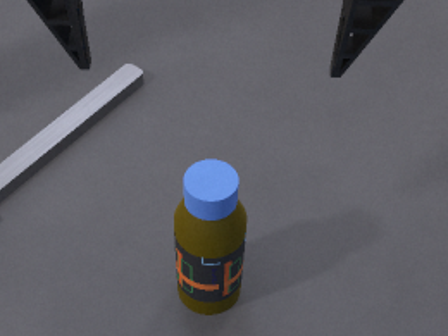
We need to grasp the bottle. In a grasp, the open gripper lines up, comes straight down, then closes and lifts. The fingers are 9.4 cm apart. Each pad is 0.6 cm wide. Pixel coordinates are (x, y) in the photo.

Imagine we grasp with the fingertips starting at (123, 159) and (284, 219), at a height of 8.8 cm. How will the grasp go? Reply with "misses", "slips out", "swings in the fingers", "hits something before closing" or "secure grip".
secure grip
